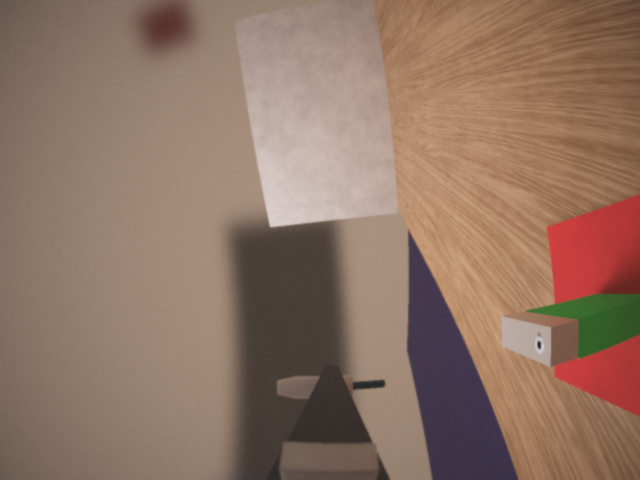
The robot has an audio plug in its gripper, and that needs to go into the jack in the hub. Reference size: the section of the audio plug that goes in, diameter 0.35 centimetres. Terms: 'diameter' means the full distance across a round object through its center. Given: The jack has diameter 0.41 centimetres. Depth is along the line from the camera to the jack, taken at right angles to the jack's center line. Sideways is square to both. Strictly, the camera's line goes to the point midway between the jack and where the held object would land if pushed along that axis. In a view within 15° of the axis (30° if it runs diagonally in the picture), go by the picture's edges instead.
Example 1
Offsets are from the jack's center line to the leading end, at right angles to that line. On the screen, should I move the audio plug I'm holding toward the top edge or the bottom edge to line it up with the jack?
top
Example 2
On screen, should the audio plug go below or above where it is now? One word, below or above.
above
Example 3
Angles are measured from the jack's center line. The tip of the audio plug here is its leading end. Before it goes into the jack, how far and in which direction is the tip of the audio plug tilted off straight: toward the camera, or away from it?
10° away from the camera
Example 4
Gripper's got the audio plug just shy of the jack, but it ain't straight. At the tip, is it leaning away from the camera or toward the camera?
Away
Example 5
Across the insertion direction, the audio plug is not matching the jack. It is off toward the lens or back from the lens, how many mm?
Back from the lens, 4 mm.
